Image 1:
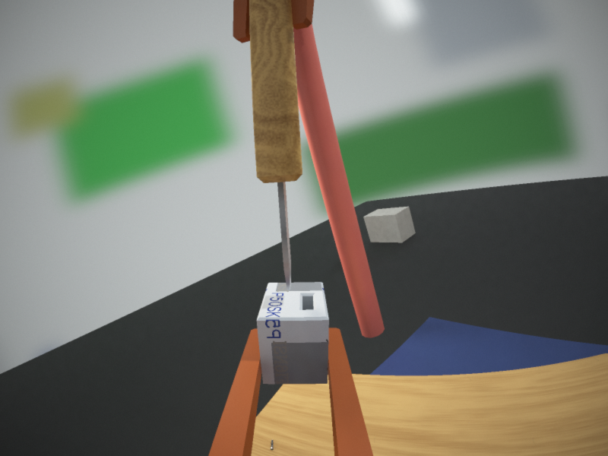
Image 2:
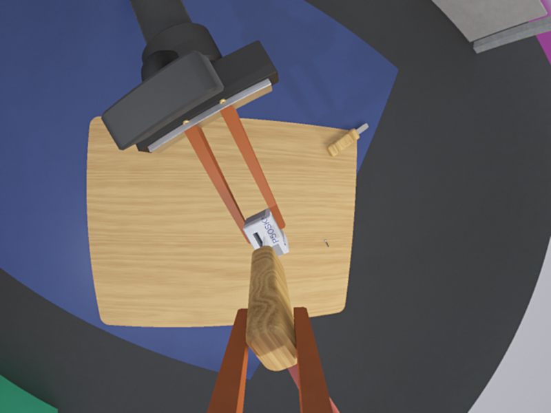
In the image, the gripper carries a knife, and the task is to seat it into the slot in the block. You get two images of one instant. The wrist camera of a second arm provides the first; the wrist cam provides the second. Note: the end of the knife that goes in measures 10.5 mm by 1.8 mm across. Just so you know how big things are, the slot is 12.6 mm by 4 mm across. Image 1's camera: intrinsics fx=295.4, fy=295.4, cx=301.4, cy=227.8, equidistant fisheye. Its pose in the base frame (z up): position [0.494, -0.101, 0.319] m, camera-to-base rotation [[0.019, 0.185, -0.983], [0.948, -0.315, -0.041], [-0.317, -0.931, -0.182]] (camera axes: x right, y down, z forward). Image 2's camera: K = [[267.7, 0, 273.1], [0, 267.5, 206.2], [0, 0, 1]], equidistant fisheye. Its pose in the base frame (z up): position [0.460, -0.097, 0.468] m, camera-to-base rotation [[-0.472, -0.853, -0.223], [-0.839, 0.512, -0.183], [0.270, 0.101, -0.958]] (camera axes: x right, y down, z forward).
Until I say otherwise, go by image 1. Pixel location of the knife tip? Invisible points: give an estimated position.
(289, 285)

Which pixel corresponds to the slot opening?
(307, 300)

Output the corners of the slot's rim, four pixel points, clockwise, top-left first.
(302, 293), (312, 293), (314, 308), (302, 308)

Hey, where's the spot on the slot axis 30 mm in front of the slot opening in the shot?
(306, 216)

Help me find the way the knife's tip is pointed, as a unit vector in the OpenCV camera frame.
[0.06, 0.98, 0.18]

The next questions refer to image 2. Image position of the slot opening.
(258, 240)

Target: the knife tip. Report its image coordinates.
(266, 240)

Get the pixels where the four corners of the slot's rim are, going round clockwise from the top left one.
(252, 234), (257, 232), (264, 246), (260, 248)

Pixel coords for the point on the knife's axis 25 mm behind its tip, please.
(267, 254)

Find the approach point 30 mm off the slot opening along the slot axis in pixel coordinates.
(256, 257)

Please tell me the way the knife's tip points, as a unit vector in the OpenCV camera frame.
[-0.04, -0.23, 0.97]

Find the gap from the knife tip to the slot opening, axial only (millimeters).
5.3 mm

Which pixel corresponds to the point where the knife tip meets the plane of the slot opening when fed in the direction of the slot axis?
(267, 238)

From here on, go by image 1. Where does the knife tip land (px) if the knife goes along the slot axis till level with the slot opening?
(289, 299)

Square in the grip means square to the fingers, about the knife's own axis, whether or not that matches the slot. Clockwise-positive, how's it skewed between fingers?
-24°

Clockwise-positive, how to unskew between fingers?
+24°

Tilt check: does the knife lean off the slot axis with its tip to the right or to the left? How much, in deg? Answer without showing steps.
Right, 2 degrees

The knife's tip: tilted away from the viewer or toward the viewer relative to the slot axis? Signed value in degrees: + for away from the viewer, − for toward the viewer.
0

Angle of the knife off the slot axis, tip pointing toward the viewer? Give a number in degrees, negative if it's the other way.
0

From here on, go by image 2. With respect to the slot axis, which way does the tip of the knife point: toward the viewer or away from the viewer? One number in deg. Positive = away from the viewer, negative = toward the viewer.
1
